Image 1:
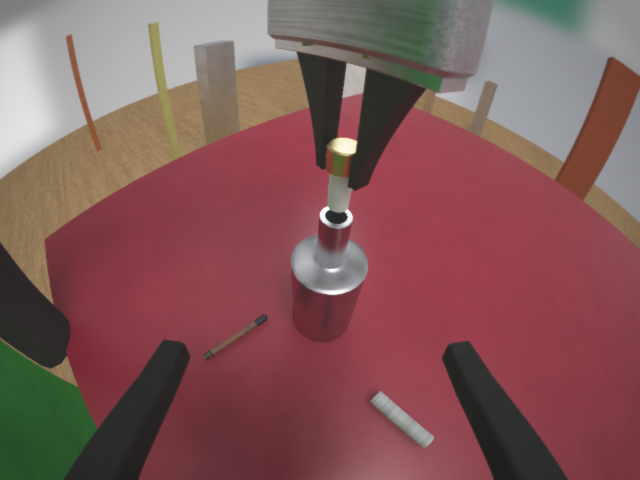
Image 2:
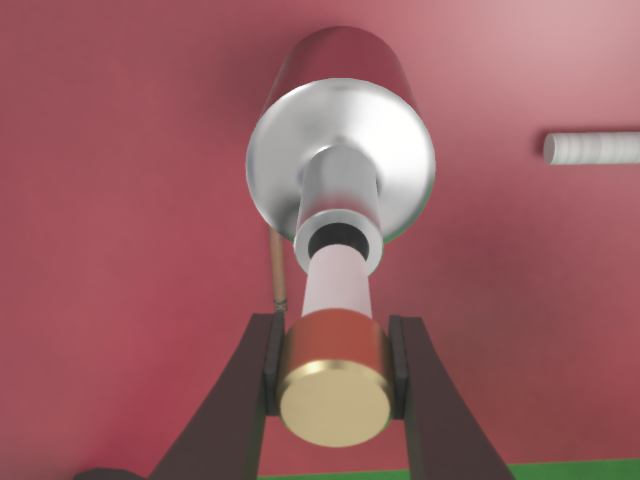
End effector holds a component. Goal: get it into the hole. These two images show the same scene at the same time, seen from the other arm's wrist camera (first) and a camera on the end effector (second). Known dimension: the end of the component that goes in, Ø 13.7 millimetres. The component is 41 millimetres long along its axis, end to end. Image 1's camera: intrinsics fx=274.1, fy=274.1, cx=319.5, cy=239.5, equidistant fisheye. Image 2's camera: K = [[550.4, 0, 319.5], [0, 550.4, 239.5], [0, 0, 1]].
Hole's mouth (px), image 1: (336, 216)
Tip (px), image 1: (337, 205)
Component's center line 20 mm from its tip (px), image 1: (341, 178)
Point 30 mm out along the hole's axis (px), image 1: (341, 175)
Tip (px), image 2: (337, 269)
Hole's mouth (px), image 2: (338, 249)
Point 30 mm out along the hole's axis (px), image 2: (337, 332)
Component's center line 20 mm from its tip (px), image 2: (336, 326)
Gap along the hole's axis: 8.4 mm
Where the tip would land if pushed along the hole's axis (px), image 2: (338, 249)
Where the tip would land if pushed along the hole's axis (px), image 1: (336, 215)
